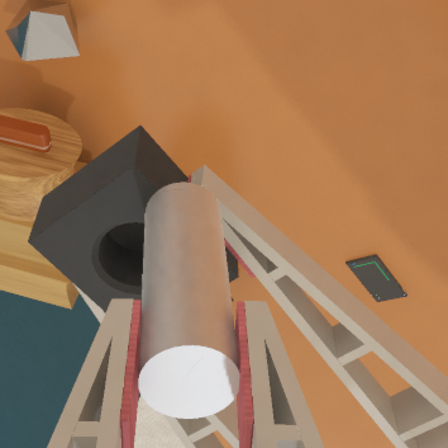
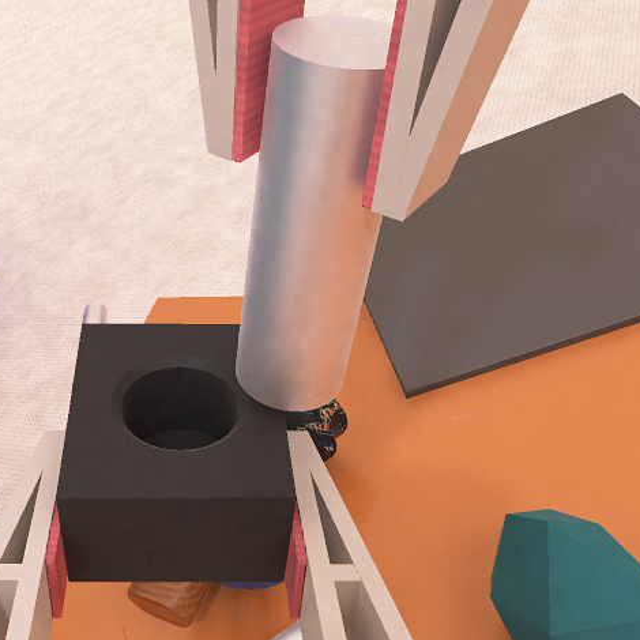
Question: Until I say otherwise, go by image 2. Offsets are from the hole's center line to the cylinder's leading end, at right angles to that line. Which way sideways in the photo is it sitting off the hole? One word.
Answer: right
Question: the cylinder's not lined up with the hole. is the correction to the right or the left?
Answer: to the left
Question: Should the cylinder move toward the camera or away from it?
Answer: toward
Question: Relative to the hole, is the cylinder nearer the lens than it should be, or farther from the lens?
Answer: Farther
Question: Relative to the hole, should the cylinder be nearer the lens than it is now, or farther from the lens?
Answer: Nearer
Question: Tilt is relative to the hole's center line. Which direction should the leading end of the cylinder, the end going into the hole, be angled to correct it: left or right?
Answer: right
